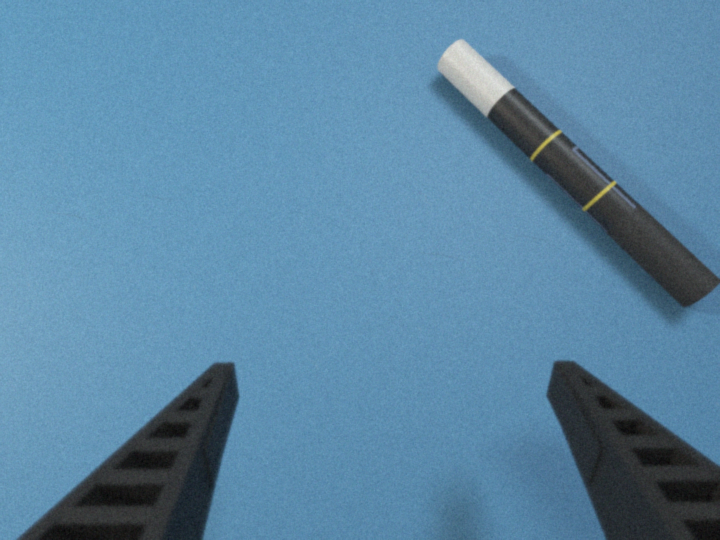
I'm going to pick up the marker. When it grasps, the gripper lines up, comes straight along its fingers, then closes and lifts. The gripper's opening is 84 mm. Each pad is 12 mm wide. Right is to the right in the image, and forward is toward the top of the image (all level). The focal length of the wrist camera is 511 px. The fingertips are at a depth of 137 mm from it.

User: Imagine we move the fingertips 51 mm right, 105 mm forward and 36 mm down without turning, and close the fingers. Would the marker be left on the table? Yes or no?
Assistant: Yes
